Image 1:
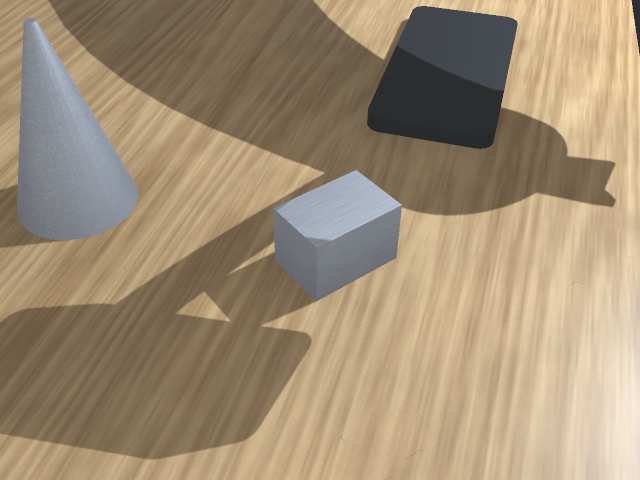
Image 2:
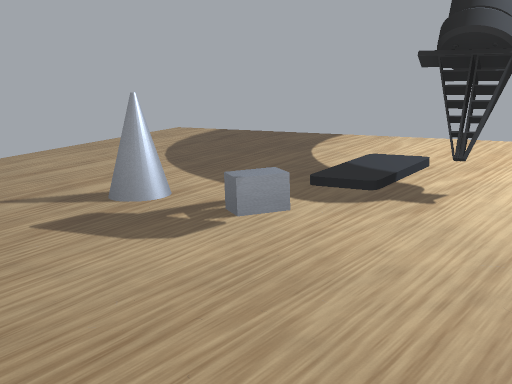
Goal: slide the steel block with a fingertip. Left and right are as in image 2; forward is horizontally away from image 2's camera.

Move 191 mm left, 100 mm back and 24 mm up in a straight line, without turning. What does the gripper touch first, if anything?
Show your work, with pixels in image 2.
Path of the gripper's tip: [458, 159] to [226, 158]
Height above the table: 35 mm to 58 mm
Nothing is in the way.
Answer: Nothing
